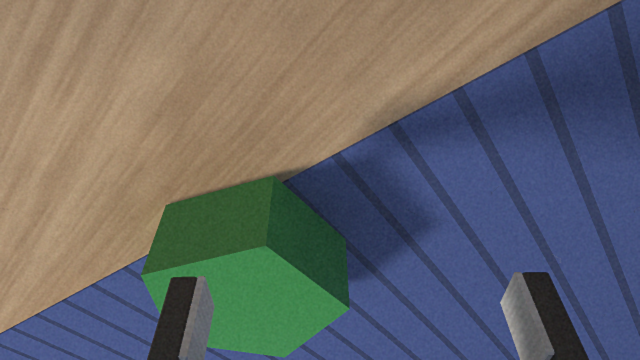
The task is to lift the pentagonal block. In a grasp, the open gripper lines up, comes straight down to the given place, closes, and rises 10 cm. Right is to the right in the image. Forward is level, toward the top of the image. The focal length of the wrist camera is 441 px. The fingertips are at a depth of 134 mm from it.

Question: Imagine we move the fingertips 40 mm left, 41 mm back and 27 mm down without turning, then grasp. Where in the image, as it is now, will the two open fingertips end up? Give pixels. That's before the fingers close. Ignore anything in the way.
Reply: (141, 291) and (359, 289)

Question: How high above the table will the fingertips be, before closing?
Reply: 28 mm

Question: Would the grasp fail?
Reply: No
